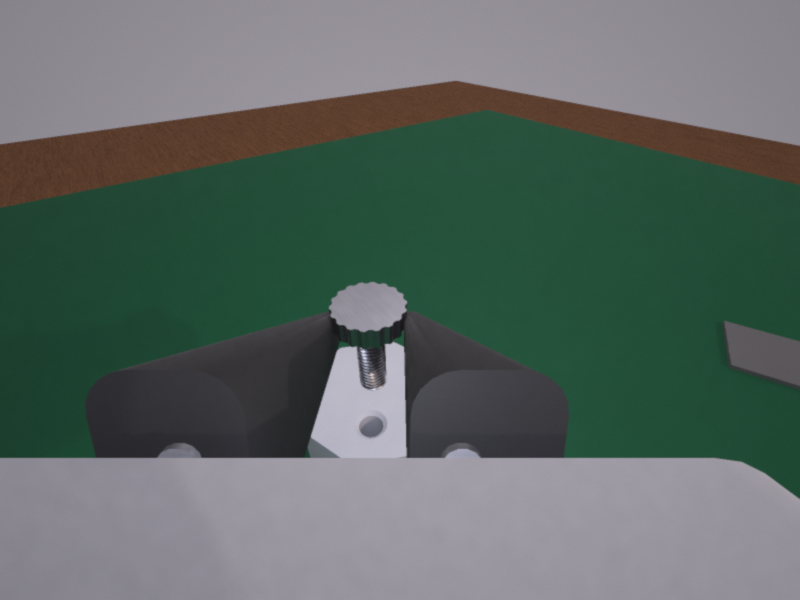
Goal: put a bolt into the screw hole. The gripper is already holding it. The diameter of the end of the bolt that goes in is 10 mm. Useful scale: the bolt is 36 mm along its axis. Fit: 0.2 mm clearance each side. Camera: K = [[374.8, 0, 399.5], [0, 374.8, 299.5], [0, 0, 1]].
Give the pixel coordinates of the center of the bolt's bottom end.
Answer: (373, 380)

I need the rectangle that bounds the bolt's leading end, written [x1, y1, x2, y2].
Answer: [360, 370, 386, 390]

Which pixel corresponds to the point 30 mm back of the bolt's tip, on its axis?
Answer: (369, 318)

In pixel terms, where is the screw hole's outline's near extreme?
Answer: (371, 434)

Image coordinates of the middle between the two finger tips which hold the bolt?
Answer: (371, 327)

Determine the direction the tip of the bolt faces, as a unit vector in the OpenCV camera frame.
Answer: [0.00, 0.78, 0.62]

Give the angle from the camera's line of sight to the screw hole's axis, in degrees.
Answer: 33°

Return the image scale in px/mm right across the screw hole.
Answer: 2.3

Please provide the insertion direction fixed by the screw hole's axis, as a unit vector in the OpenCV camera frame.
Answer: [0.00, 0.78, 0.62]

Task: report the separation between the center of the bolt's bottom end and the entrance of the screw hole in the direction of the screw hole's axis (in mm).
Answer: 33.3 mm

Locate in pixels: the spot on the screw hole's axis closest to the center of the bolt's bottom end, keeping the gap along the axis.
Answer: (366, 372)

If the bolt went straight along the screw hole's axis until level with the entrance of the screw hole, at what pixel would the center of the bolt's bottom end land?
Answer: (376, 431)

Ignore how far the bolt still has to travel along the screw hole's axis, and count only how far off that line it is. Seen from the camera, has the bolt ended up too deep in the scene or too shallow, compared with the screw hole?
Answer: Too shallow

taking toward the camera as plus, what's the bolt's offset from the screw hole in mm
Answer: +3.8 mm

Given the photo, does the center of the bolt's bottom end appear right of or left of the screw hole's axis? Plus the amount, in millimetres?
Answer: Right, 2.2 mm

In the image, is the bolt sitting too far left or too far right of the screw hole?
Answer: Right
